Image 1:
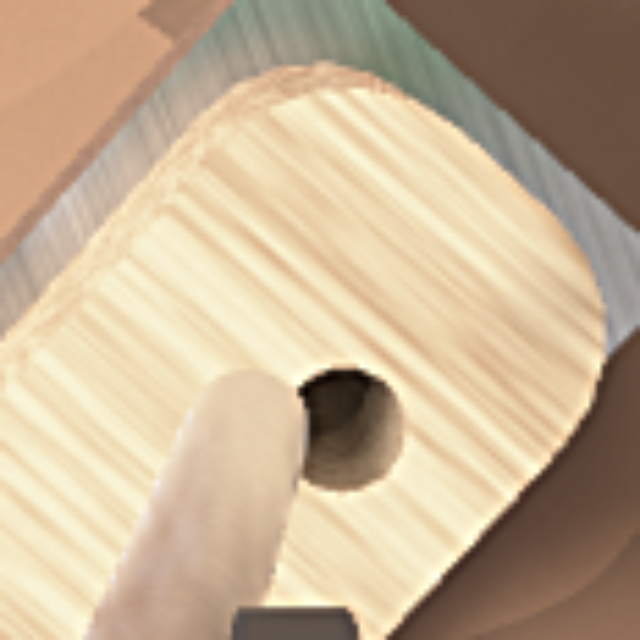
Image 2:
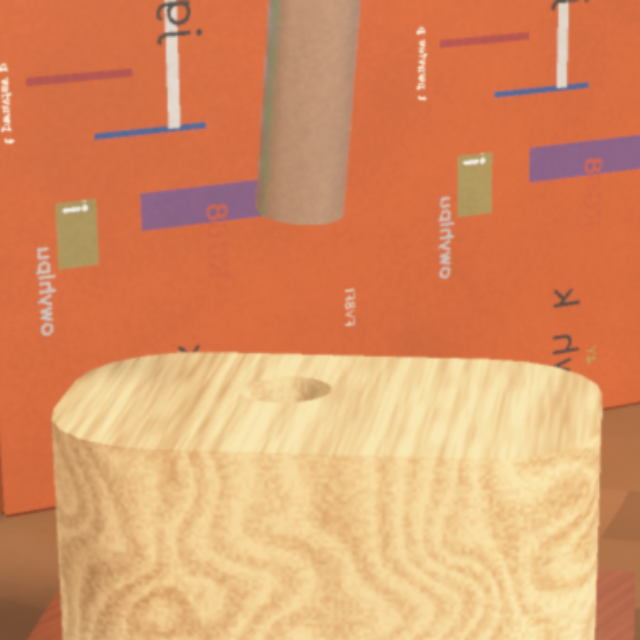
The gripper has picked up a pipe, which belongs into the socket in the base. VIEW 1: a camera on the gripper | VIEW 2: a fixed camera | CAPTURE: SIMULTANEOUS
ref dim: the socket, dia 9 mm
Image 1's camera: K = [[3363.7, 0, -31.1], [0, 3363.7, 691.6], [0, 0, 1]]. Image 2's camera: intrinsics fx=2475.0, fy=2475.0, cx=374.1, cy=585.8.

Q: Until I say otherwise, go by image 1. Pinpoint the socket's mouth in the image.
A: [343, 430]
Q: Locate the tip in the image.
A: [247, 430]
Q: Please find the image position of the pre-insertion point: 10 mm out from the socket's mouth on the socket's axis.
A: [359, 456]
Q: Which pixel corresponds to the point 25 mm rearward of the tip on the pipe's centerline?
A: [219, 507]
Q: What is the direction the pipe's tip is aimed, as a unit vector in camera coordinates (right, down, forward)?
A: [0.14, -0.25, 0.96]
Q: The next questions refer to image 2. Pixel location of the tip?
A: [299, 209]
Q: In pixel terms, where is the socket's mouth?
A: [284, 389]
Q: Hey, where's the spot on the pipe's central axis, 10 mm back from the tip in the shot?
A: [307, 101]
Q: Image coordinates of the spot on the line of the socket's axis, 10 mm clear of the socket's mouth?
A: [283, 287]
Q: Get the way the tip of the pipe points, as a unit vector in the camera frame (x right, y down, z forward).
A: [-0.08, 0.88, 0.46]
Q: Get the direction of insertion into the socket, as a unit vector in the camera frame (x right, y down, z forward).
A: [0.00, 0.93, 0.36]
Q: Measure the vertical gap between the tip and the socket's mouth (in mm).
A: 19.4
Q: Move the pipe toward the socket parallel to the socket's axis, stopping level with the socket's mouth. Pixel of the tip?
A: [302, 416]
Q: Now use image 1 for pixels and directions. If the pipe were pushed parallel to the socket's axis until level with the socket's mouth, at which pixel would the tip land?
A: [225, 381]
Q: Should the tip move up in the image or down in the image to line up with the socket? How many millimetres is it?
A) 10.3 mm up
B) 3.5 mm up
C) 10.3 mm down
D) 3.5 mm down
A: D
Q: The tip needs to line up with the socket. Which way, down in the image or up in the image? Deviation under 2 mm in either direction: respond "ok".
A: Down
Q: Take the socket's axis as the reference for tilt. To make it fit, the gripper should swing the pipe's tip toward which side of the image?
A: Left
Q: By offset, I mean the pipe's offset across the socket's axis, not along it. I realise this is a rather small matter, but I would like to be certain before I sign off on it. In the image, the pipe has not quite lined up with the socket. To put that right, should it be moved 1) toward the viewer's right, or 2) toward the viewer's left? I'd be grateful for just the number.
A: 1
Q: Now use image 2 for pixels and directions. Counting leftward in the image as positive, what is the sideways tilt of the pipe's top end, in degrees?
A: -4.6°
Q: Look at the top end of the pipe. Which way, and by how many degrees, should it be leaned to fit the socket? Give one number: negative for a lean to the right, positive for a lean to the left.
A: +4.6°
